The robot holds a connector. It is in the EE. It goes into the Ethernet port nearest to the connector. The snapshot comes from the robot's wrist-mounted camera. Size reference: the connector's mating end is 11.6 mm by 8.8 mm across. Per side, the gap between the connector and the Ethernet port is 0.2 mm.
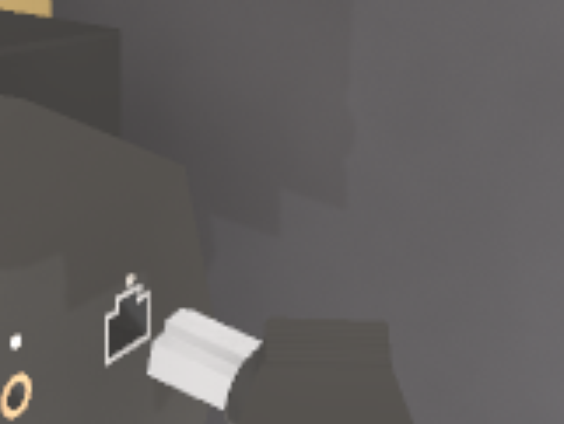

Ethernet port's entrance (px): (128, 327)
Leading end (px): (168, 340)
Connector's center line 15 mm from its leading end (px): (248, 378)
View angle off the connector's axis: 69°
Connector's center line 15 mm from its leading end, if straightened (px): (251, 362)
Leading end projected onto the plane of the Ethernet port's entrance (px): (124, 329)
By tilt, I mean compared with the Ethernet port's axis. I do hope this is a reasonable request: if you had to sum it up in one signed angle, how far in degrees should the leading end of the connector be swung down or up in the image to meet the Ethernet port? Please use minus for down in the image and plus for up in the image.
-10°
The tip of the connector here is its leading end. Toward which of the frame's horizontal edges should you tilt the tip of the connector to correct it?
Toward the bottom edge
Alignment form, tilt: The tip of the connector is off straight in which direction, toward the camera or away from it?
The tip is off straight by 6° toward the camera.
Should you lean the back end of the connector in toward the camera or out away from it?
toward
